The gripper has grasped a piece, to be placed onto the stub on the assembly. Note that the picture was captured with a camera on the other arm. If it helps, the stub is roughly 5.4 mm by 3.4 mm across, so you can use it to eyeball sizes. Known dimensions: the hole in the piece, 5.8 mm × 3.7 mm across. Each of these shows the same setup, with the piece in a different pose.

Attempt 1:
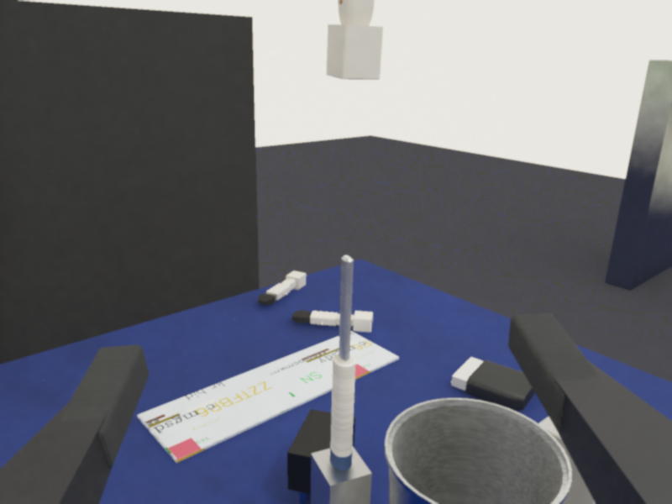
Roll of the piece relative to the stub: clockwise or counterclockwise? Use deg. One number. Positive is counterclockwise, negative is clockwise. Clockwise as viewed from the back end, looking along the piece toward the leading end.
-3
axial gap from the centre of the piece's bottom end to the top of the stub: 61 mm

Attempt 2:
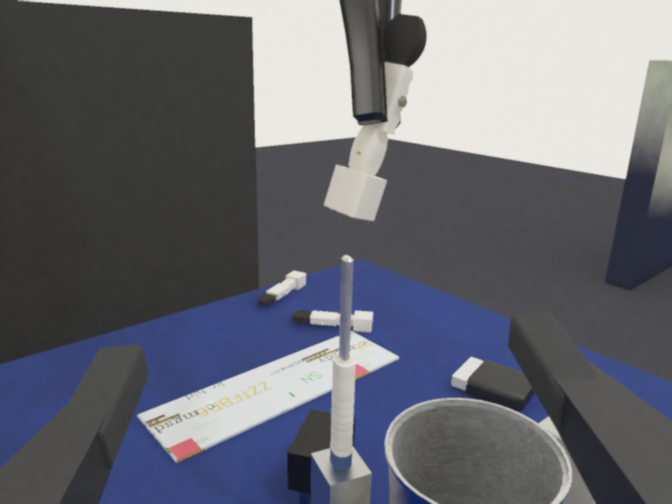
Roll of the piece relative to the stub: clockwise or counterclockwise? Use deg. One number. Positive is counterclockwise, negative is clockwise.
25
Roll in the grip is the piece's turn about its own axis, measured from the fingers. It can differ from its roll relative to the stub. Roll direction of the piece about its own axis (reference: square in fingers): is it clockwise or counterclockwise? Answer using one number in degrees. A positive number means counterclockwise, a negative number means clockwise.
-16
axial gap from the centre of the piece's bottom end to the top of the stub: 16 mm

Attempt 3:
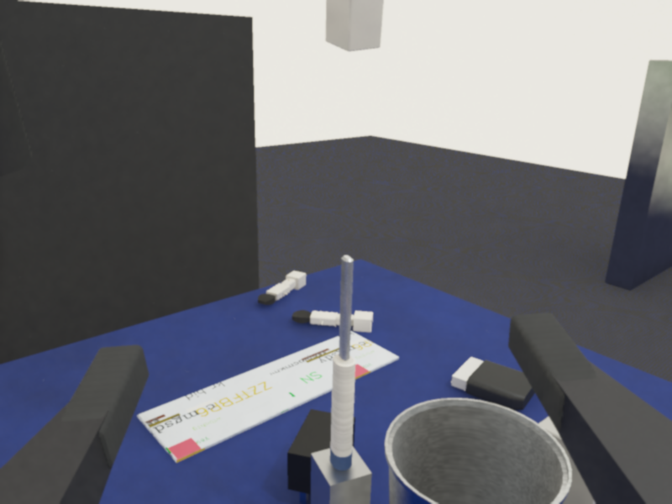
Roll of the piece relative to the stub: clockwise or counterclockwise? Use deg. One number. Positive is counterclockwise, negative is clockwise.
8
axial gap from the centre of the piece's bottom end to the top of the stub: 71 mm

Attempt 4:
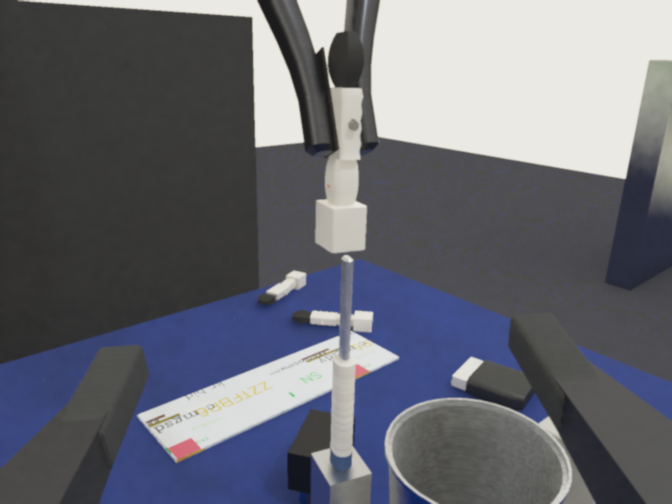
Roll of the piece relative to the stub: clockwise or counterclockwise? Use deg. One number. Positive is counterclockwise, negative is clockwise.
1
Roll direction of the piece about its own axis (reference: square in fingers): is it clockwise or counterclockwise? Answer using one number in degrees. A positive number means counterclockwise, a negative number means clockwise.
-1
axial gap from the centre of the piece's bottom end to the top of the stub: 7 mm

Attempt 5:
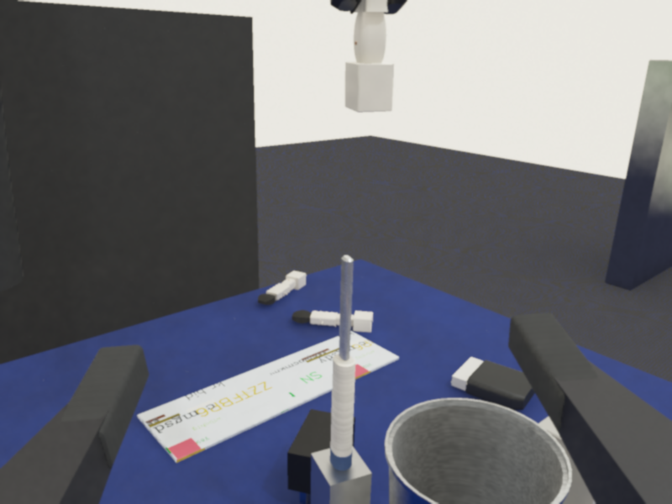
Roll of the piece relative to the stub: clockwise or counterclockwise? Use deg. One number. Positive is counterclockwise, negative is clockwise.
-7
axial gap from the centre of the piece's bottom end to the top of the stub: 51 mm

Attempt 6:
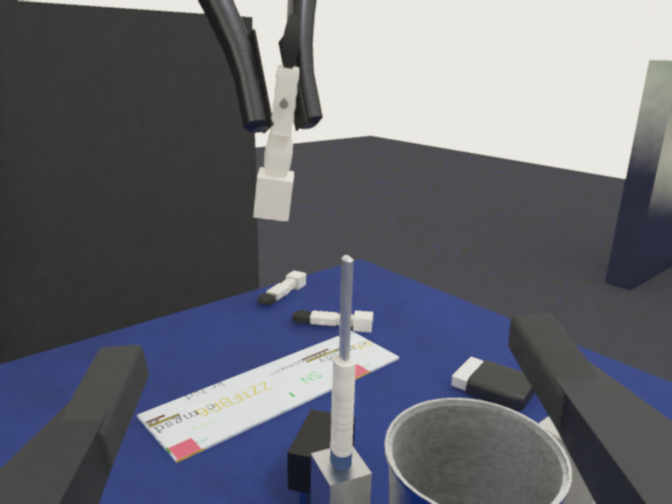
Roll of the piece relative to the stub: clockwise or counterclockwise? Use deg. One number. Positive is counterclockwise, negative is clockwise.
-20
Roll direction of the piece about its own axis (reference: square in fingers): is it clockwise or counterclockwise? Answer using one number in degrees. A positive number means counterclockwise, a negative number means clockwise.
-24
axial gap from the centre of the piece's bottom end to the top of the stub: 13 mm

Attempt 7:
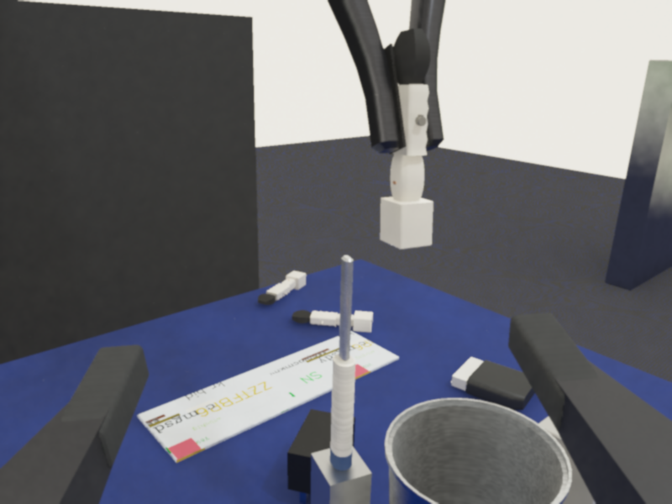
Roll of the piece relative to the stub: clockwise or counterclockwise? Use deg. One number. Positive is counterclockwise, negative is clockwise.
0
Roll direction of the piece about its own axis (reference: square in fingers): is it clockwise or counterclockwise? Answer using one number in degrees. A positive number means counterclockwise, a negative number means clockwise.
0
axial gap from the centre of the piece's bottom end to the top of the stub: 8 mm

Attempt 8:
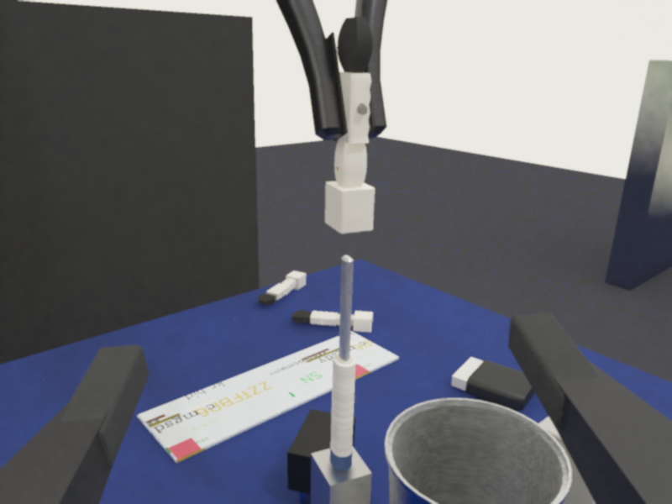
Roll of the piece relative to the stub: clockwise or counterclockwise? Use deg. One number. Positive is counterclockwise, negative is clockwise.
0
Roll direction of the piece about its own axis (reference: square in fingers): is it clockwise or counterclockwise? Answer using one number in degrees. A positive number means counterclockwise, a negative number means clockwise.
0
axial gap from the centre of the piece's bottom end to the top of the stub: 11 mm
